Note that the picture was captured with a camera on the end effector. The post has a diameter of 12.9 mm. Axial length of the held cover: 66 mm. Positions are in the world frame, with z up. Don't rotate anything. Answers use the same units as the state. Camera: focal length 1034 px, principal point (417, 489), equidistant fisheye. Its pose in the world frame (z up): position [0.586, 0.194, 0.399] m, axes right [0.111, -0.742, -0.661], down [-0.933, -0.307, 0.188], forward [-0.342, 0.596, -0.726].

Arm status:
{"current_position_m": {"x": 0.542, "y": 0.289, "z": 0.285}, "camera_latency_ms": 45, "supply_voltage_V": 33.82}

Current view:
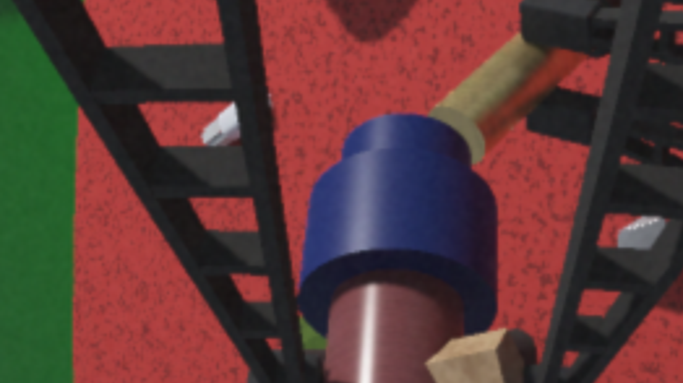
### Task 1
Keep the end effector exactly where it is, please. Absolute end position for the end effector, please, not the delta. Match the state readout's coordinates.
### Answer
{"x": 0.542, "y": 0.289, "z": 0.285}

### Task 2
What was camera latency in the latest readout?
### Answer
45 ms
